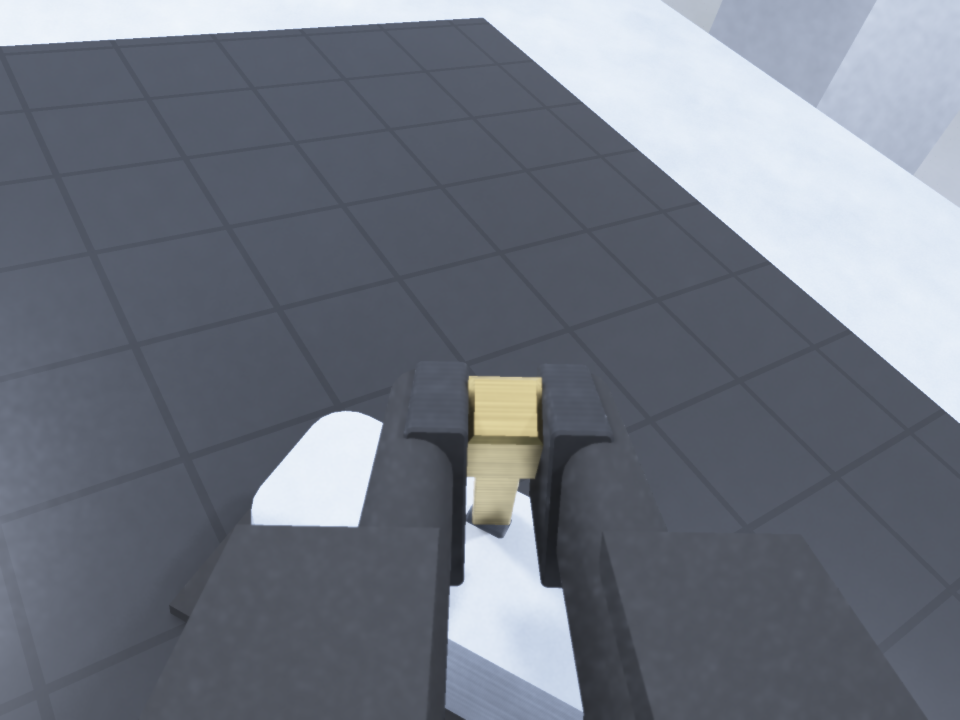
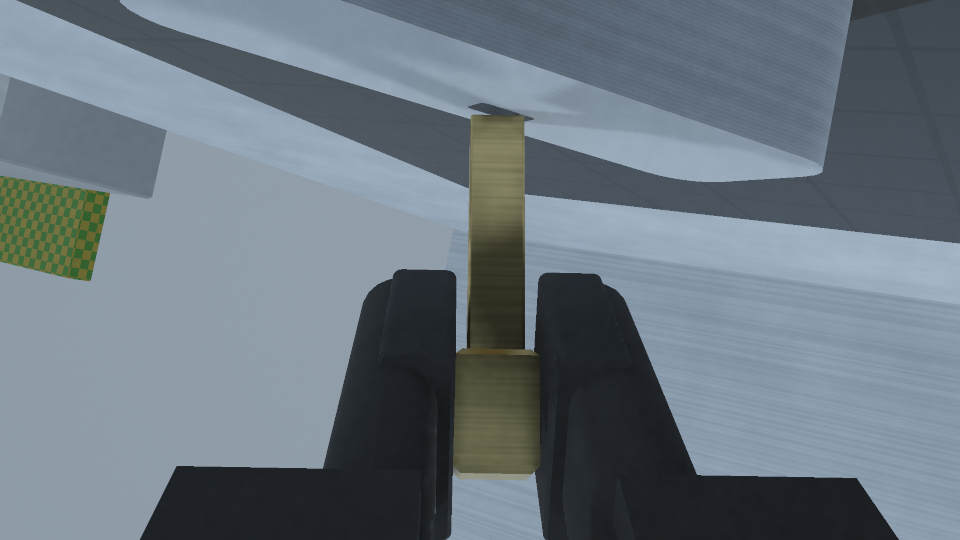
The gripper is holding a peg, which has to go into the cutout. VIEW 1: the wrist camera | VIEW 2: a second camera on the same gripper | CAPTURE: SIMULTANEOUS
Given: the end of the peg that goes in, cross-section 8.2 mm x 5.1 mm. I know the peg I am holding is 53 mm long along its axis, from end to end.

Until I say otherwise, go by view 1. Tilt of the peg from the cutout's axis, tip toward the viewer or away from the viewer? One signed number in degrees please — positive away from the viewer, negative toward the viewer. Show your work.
If it were straight, the peg would be seen about 35° from end-on
It's seen about 17° from end-on
Its rear end leans 35 - 17 = 18° toward the viewer, so its tip points away from the viewer
So: +18

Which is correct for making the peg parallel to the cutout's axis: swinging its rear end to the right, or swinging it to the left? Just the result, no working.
right

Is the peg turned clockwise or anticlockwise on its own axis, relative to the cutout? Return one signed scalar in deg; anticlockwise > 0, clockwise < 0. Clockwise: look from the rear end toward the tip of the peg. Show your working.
Across its tip, its midline runs from (472, 512) to (510, 513)
Matched to the cutout, that would run from (474, 504) to (508, 521)
So it's rolled about 26° anticlockwise
So: +26
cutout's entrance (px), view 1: (488, 519)
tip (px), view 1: (491, 513)
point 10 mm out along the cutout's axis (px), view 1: (498, 493)
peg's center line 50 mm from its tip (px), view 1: (504, 415)
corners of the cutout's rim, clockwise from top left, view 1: (475, 498), (513, 518), (502, 540), (463, 520)
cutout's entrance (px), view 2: (500, 113)
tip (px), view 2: (496, 122)
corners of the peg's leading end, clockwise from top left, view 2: (470, 114), (524, 115), (522, 130), (469, 129)
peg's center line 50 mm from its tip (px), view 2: (494, 453)
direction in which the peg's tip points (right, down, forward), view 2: [0.01, -0.95, 0.31]
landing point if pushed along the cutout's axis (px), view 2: (498, 113)
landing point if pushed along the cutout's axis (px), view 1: (489, 516)

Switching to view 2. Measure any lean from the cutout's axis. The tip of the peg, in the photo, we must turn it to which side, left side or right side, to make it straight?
right

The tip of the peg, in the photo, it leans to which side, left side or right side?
left

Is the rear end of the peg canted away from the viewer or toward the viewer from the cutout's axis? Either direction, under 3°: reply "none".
toward

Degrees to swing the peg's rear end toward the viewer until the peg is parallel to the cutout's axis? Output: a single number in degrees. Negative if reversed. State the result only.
-15

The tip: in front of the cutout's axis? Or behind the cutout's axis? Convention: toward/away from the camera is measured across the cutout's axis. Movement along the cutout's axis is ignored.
behind

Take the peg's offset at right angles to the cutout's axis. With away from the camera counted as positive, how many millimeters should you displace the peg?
-0.7 mm
